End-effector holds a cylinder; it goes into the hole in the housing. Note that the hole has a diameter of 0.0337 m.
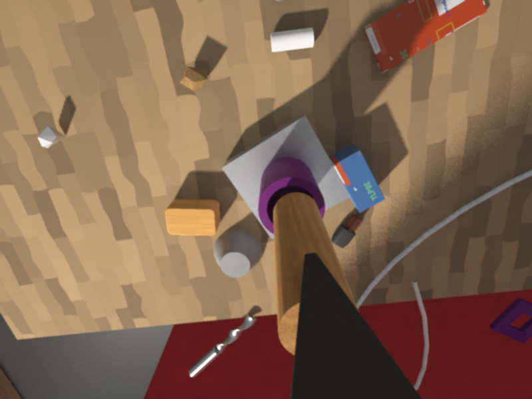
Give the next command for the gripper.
Move the cylinder 2.2 mm to the left. Then guide it straight in.
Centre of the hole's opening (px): [291, 209]
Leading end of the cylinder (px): [295, 213]
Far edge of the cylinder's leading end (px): [299, 232]
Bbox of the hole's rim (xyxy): [266, 185, 316, 231]
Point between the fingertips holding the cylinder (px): [315, 293]
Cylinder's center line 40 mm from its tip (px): [302, 246]
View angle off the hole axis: 23.9°
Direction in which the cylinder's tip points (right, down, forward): [0.01, -0.38, 0.92]
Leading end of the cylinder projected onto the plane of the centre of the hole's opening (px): [294, 208]
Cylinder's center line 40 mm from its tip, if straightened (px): [301, 245]
